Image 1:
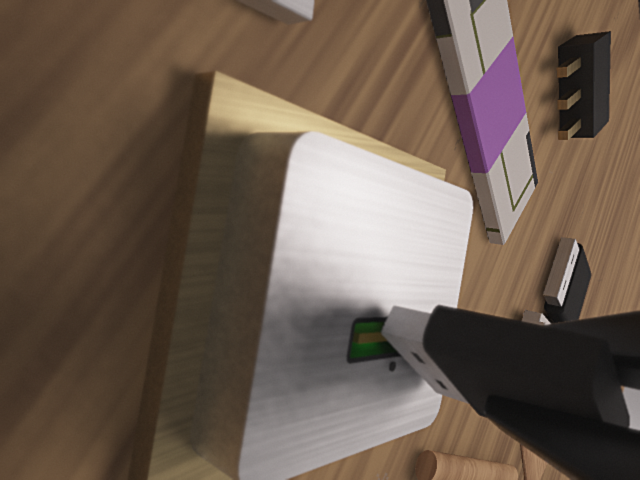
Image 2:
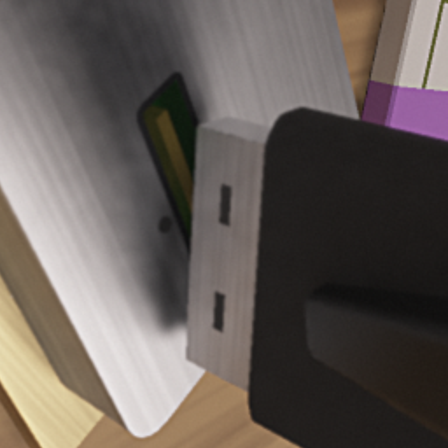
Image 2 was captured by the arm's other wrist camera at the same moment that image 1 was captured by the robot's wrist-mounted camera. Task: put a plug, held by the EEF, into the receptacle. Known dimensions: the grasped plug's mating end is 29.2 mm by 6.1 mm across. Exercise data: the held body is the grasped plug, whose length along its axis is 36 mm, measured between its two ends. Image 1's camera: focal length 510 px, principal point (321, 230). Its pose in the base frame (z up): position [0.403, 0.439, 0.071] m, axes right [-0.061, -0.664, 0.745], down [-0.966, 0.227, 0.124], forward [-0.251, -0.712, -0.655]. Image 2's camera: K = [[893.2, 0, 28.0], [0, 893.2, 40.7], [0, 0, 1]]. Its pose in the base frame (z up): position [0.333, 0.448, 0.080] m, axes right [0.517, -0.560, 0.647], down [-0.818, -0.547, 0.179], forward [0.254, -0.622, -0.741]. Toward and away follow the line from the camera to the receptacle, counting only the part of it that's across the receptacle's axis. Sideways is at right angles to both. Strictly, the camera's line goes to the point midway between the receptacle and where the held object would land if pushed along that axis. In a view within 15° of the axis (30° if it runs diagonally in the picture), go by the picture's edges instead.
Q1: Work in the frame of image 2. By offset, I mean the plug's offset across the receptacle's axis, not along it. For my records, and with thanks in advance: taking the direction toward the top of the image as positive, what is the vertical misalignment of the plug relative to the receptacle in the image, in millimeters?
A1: -4.8 mm

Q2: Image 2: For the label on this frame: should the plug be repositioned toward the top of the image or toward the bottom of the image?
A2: Top

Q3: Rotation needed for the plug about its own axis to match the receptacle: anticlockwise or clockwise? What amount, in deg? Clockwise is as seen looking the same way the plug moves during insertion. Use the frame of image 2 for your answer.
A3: anticlockwise, 30°

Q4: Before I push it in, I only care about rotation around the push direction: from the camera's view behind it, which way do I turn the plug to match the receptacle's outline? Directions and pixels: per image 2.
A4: Counterclockwise

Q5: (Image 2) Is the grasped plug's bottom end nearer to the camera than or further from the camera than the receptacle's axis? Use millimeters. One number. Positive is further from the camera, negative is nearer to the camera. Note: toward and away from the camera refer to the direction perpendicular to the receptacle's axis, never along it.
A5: 2.3

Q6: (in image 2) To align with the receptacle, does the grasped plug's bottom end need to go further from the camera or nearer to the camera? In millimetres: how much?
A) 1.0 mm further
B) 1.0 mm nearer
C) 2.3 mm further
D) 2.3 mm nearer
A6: D

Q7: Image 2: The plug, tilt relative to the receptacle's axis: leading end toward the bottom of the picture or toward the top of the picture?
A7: down
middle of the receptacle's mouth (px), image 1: (396, 336)
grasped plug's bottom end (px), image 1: (415, 352)
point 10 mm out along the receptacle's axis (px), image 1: (441, 350)
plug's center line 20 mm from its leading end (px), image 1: (513, 379)
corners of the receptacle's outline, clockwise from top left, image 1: (355, 323), (434, 319), (429, 347), (349, 358)
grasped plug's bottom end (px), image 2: (205, 239)
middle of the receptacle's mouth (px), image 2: (194, 190)
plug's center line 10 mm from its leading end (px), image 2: (279, 267)
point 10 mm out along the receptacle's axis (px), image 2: (265, 217)
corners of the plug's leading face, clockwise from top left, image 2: (196, 125), (228, 115), (214, 342), (183, 360)
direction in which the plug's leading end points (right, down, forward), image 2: [-0.67, -0.16, 0.73]
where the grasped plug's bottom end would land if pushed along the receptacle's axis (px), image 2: (190, 232)
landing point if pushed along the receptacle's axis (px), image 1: (406, 349)

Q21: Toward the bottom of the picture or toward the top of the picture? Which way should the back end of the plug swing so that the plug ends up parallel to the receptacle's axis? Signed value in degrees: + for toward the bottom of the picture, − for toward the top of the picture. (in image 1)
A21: 2

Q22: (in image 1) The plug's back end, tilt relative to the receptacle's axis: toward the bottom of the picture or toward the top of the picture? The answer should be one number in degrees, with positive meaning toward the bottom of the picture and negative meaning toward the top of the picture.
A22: -2
